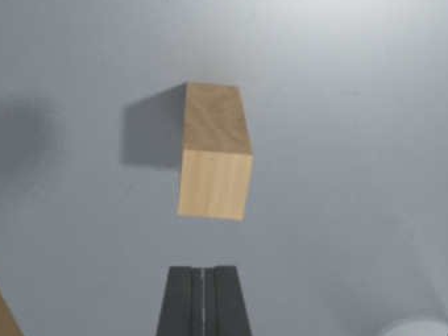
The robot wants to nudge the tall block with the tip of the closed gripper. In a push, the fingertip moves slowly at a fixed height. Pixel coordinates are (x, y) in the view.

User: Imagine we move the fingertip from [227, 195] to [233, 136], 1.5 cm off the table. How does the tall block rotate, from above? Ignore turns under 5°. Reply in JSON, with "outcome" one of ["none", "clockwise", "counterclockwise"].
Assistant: {"outcome": "counterclockwise"}
